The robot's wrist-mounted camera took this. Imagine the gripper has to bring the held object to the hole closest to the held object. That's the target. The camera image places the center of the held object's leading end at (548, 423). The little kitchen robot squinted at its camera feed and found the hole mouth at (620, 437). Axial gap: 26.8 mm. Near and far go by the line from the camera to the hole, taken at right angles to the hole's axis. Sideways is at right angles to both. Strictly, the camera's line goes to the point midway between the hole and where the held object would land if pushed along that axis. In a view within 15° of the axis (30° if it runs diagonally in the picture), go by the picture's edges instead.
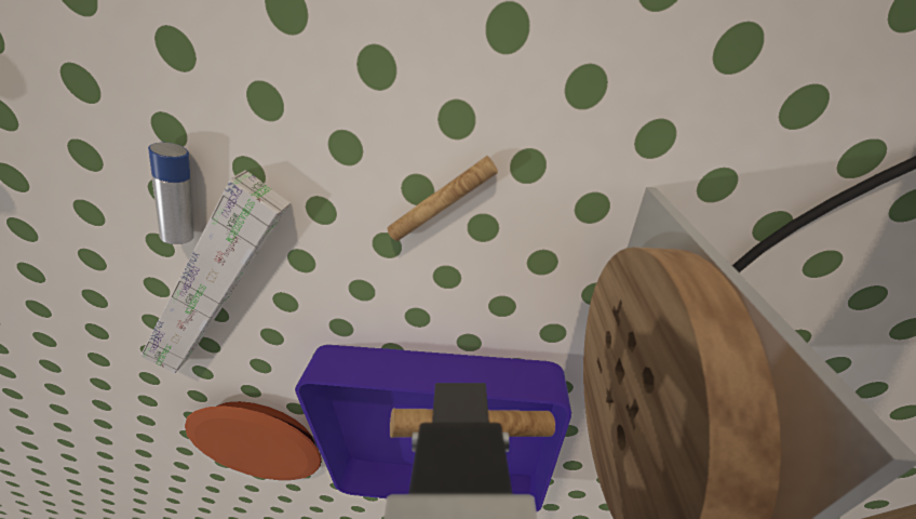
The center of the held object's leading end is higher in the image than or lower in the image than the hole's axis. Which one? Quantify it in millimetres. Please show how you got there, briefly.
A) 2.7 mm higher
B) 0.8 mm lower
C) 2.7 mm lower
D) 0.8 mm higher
Tip at (548, 423), hole at (620, 437)
Gap along the axis ≈ 26.8 mm
Pushed straight in, it lands at (620, 429)
Its miss has a component of 8.0 px toward the top of the picture
Scale that way ≈ 2.93 px/mm
Offset = 8.0 / 2.93 = 2.7 mm
Final answer: A

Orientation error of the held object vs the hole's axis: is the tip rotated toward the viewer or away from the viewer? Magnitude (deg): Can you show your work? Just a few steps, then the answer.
If it were straight, the held object would be seen about 80° from end-on
It's seen about 58° from end-on
Its back end leans 80 - 58 = 22° toward the viewer, so its tip points away from the viewer
Final answer: Away, 22°

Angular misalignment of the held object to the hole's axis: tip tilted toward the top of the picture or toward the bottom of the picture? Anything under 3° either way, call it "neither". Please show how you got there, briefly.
Tip at (548, 423)
50 mm back along its center line: (421, 422)
If it were straight, that would be at (420, 413)
The difference has a component of 9.6 px toward the bottom of the picture
At about 2.95 px/mm, that's 9.6 / 2.95 = 3.3 mm
Its back end leans asin(3.3 / 50) = 4° that way, so its tip points toward the top of the picture
Final answer: Up
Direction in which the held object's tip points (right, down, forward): [0.95, 0.13, 0.29]
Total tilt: 22°
